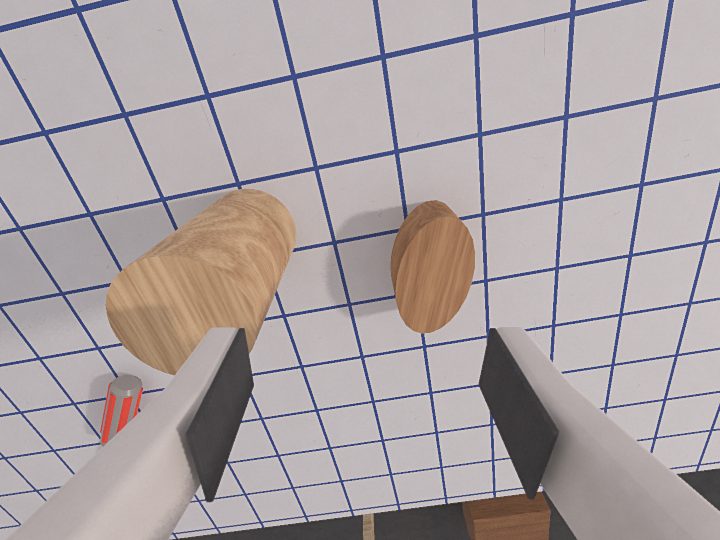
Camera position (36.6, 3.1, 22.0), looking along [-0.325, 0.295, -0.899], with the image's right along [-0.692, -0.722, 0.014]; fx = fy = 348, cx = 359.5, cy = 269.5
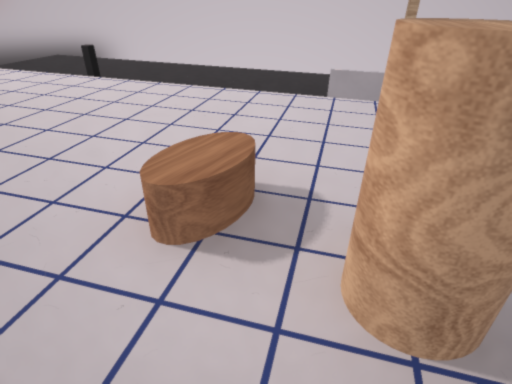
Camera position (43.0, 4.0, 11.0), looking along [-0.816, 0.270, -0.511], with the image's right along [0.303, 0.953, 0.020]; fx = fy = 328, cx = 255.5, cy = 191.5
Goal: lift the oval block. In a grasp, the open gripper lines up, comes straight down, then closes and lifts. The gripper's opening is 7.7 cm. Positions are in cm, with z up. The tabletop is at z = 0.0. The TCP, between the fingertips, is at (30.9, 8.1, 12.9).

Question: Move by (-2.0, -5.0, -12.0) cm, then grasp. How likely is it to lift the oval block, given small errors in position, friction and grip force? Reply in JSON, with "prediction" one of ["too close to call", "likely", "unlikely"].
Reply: {"prediction": "too close to call"}

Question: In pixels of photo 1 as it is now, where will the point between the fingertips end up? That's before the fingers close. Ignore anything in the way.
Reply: (441, 201)

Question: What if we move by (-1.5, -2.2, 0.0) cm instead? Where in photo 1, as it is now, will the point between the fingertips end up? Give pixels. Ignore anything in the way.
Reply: (448, 346)

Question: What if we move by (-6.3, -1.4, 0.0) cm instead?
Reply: (508, 430)

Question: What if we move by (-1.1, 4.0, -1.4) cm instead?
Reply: (312, 403)

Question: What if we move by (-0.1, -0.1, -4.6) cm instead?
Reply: (366, 288)

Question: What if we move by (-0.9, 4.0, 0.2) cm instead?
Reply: (304, 433)

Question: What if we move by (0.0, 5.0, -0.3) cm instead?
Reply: (270, 425)

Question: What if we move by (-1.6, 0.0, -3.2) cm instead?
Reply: (391, 329)

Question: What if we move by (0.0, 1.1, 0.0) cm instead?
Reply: (343, 373)
